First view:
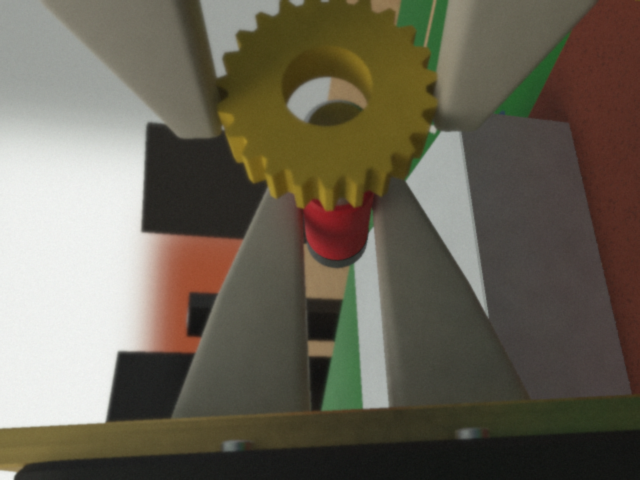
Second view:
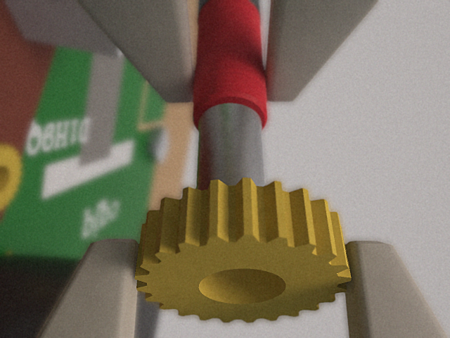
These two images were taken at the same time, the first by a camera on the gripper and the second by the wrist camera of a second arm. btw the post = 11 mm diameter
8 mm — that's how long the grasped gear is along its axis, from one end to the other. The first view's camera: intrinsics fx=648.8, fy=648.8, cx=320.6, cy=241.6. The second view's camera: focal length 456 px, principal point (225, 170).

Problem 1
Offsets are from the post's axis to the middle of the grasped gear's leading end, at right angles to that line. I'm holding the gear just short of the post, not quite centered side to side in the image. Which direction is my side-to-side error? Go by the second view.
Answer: Rightward.
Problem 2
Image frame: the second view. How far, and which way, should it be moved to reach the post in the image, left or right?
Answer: 1.5 mm left
